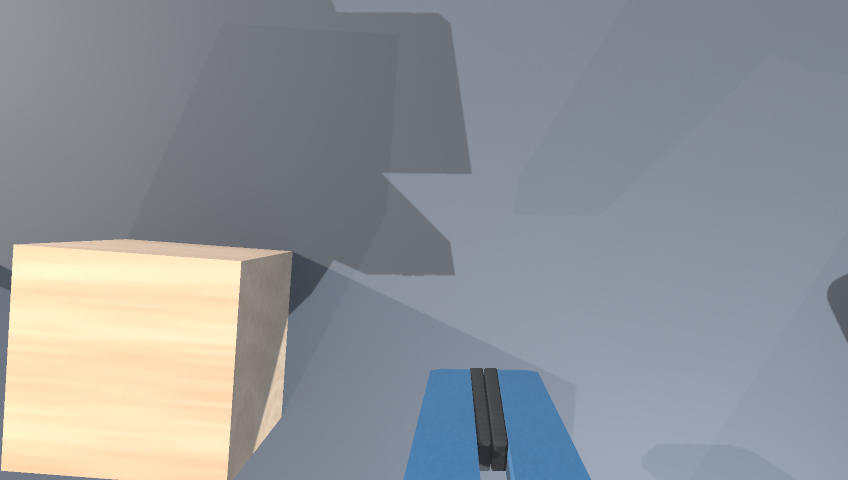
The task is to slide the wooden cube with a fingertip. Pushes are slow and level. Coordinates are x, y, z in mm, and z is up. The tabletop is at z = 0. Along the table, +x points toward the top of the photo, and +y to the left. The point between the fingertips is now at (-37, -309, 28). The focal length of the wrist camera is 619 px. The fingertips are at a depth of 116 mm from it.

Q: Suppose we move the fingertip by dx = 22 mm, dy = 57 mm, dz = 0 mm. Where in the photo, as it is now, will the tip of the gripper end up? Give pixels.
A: (176, 264)

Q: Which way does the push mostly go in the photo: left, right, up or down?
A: left

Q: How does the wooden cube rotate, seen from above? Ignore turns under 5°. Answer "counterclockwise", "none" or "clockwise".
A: counterclockwise

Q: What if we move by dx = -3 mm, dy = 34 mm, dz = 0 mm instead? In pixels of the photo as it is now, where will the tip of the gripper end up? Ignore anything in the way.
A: (302, 395)

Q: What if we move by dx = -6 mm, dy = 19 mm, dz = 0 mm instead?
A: (382, 411)

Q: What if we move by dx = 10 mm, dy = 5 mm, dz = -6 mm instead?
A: (453, 322)
